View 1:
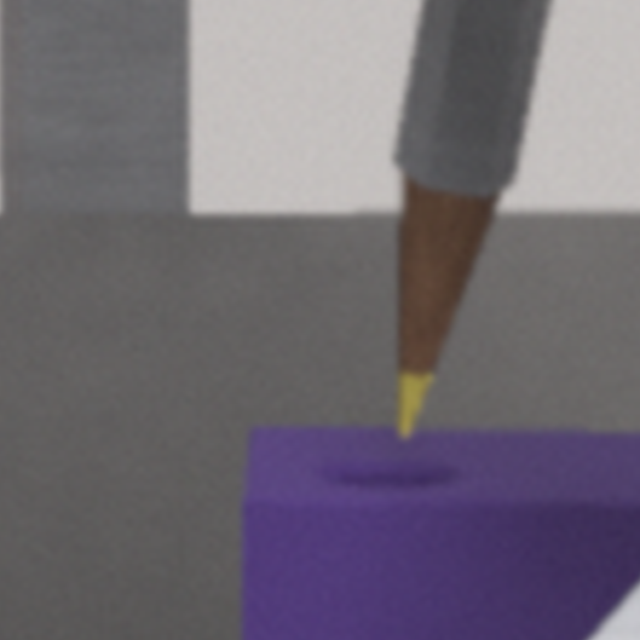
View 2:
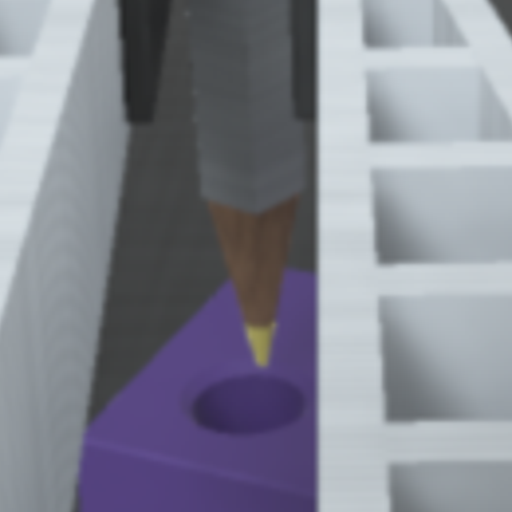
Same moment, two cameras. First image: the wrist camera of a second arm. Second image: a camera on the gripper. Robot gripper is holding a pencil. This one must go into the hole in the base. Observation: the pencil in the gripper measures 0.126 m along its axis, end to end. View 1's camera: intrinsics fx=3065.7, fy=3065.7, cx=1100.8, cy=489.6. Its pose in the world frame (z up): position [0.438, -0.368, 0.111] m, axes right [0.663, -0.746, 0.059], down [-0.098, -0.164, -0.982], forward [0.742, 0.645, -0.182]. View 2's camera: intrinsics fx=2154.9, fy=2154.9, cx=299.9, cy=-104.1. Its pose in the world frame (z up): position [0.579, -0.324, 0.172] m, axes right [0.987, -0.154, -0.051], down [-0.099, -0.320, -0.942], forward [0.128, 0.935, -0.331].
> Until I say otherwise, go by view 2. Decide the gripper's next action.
Swing the pencil's rear end 17 degrees away from the camera, pivoting on its bottom. Shift the pencil 1.5 mm left. Then push it straight in.
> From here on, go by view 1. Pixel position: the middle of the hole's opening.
(387,473)
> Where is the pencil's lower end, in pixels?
(403,432)
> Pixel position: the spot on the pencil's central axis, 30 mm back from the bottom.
(465,111)
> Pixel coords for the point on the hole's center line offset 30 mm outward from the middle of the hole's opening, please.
(393,127)
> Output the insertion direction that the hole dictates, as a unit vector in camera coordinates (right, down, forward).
[-0.06, 0.98, 0.18]
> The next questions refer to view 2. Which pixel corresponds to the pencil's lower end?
(262,361)
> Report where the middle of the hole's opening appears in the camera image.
(248,395)
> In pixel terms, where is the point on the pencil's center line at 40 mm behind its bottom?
(244,34)
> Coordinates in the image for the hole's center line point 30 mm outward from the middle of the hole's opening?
(228,104)
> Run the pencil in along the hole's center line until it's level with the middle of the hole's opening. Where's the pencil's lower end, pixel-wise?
(264,393)
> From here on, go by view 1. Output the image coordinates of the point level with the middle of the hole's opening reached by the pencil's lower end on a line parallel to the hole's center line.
(402,471)
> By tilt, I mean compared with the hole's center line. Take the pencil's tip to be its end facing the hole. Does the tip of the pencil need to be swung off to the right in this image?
Yes.
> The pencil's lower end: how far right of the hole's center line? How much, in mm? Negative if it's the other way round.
1.2
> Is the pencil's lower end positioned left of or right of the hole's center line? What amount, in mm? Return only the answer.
right, 1.2 mm
